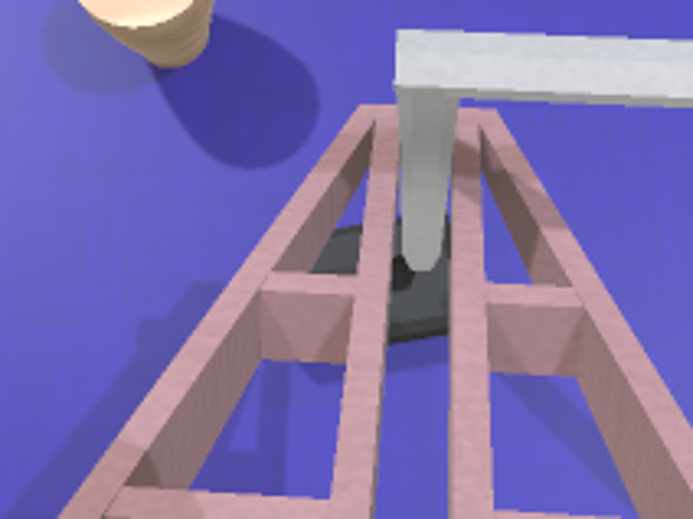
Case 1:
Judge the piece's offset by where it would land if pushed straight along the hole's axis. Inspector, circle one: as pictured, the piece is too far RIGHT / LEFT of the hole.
Right
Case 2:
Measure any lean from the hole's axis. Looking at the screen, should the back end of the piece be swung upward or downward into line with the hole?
upward
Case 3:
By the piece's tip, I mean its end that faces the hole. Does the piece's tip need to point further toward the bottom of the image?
Yes
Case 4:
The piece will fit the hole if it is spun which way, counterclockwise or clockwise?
counterclockwise
